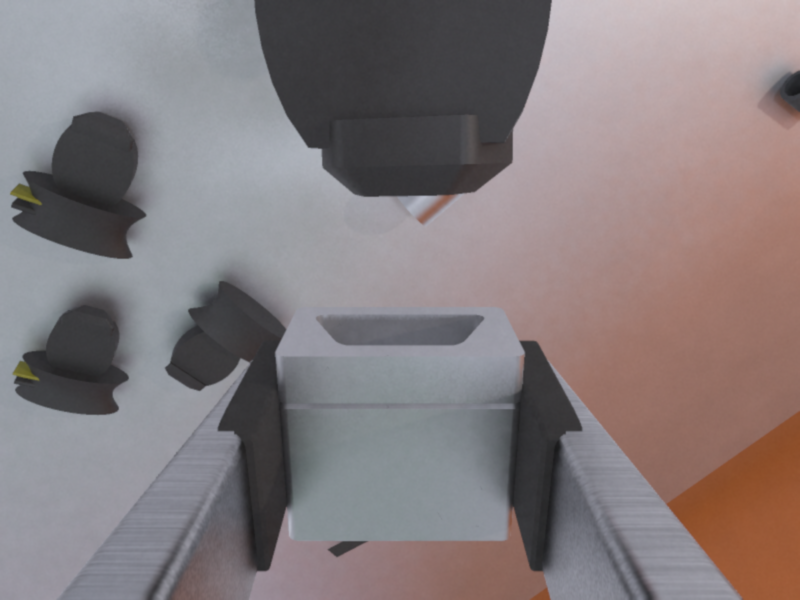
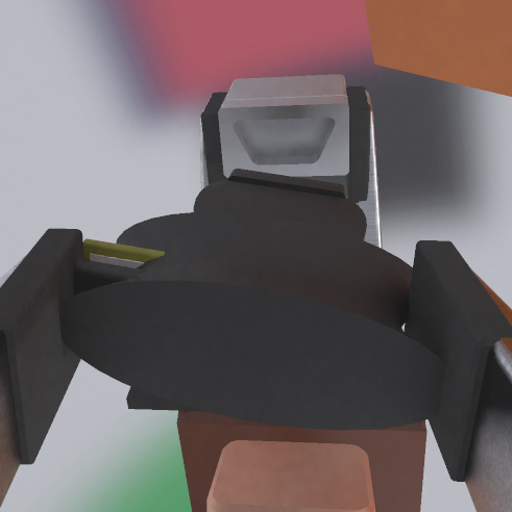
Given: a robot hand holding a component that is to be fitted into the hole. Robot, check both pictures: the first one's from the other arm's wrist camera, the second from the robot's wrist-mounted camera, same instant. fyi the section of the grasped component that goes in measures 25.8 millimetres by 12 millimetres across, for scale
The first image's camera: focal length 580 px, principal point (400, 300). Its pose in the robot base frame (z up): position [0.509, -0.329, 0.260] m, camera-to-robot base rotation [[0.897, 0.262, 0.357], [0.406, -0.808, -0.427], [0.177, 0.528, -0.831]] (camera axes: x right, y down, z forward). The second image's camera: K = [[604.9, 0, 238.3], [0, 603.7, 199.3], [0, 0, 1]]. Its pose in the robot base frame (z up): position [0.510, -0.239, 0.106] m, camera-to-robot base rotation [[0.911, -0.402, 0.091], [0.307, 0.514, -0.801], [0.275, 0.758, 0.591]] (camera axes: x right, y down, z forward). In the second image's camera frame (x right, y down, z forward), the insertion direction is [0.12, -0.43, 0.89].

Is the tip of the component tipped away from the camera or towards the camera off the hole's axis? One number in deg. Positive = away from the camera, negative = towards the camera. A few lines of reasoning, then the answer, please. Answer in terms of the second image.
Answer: If it were straight, the component would be seen about 25° from end-on
It's seen about 20° from end-on
Its back end leans 25 - 20 = 5° towards the camera, so its tip points away from the camera
=> 5

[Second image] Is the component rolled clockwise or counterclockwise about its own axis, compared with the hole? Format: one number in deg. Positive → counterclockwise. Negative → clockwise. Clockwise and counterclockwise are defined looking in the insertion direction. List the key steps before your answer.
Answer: Across its tip, its midline runs from (252, 190) to (320, 200)
Matched to the hole, that would run from (252, 195) to (321, 194)
So it's rolled about 10° clockwise
=> -10

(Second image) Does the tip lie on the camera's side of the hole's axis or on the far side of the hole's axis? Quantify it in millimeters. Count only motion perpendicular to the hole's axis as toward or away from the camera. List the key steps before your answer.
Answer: The second image: tip at (286, 195), hole at (284, 142)
The first image: tip at (409, 194), hole at (399, 328)
Let g be the gap along the axis, d the offset away from the second image's camera, and s the offset to the right in the second image
s ≈ 2.2 mm
In the second image it looks 12.2 mm out along the axis: 0.35 g + 0.94 d - 0.02 s = 12.2
In the first image it looks 17.1 mm out along the axis: 0.93 g - 0.36 d - 0.06 s = 17.1
Solving: g = 20.6 mm, d = 5.4 mm
=> 5.4 mm to the far side

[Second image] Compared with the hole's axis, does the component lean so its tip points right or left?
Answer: right
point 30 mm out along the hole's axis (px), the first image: (399, 116)
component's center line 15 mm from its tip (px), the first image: (407, 69)
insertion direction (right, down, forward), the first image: [0.00, 0.95, 0.32]
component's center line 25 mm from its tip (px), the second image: (276, 238)
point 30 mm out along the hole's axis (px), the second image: (277, 190)
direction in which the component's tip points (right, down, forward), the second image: [0.15, -0.34, 0.93]
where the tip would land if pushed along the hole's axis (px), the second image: (289, 162)
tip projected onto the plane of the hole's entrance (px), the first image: (409, 343)

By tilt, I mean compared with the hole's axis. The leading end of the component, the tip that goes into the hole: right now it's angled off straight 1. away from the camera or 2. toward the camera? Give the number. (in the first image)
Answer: 2

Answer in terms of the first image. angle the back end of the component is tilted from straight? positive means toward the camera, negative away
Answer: -5°
